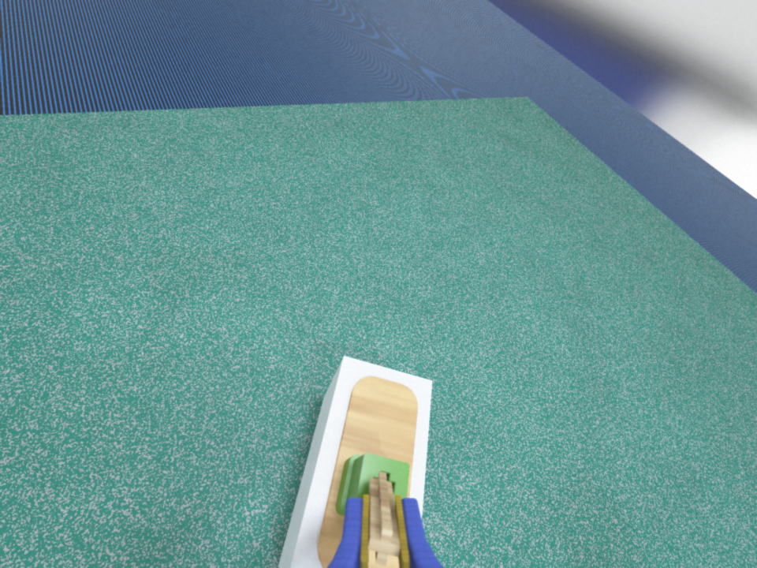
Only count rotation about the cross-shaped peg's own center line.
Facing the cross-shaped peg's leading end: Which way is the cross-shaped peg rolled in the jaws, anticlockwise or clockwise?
anticlockwise
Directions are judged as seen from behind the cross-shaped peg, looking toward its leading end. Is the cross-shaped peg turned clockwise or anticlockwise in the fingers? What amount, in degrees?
12.6° clockwise
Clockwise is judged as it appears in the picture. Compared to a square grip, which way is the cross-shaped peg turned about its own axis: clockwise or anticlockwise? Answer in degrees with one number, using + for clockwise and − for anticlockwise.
12.6
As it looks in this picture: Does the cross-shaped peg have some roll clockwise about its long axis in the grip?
yes
